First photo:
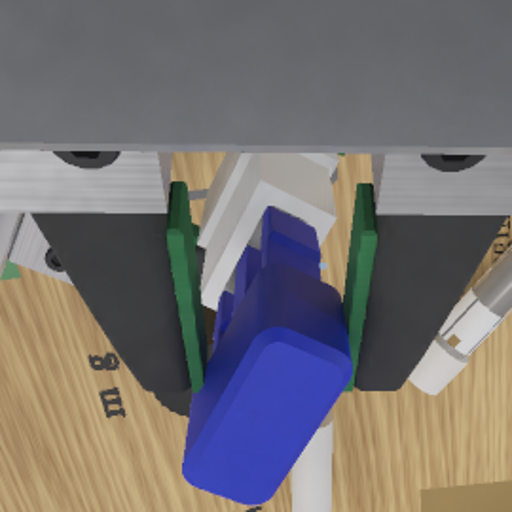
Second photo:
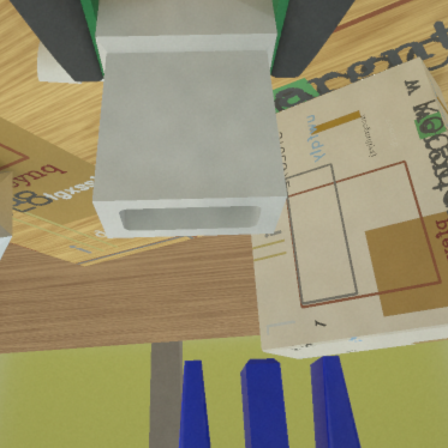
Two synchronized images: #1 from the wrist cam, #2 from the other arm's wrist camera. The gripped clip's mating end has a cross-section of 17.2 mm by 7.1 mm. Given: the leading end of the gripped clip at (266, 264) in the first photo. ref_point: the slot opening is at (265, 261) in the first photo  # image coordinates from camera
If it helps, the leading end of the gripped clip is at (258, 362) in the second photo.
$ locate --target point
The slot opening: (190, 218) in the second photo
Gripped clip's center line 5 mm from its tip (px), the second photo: (263, 419)

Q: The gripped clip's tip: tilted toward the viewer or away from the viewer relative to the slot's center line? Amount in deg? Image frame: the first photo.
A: 0 degrees
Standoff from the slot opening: 17.0 mm
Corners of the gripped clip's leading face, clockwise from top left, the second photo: (184, 360), (339, 355), (324, 364), (185, 369)

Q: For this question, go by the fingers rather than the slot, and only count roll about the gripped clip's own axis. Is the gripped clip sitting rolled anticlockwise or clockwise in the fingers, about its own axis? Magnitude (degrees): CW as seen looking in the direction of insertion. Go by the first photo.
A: 27 degrees clockwise

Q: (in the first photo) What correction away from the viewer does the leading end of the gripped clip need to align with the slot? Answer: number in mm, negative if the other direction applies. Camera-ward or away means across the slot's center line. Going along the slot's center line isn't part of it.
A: 7.5

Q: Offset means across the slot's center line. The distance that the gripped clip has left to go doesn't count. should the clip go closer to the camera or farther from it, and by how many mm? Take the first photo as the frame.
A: farther from the camera, 7.5 mm

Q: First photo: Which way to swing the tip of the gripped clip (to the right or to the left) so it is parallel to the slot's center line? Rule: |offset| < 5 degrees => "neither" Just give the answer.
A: neither
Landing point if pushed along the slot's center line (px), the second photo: (245, 208)

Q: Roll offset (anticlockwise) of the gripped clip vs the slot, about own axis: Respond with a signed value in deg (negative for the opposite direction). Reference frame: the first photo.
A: 0
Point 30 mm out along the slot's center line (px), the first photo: (264, 362)

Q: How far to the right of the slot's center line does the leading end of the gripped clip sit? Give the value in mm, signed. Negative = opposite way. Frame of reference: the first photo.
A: 0.1
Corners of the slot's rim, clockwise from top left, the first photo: (268, 202), (313, 224), (262, 315), (219, 296)
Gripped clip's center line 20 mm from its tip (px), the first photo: (265, 340)
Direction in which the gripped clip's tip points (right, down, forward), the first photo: [-0.04, -0.56, 0.83]
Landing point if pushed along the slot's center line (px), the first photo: (266, 216)
